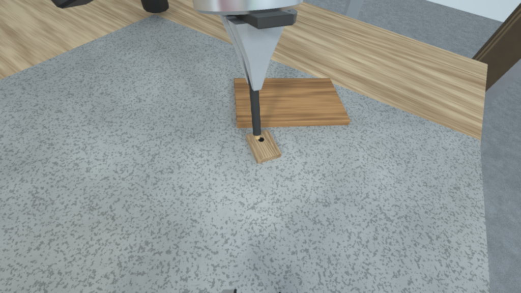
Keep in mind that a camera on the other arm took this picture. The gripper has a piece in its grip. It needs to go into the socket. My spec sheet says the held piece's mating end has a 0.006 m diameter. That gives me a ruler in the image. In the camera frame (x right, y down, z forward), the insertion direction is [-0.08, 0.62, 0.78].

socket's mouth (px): (261,139)
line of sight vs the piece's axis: 55 degrees
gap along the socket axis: 1.1 mm
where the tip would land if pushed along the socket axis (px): (257,138)
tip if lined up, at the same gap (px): (261,138)
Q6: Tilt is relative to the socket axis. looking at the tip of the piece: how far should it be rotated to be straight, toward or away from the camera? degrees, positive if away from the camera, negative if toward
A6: +14°
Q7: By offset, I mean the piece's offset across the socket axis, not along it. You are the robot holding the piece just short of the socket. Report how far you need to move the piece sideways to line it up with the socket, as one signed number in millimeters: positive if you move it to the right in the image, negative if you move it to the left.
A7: +4.3 mm
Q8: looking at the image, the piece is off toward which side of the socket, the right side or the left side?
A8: the left side
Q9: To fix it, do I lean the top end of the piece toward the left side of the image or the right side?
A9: Right side
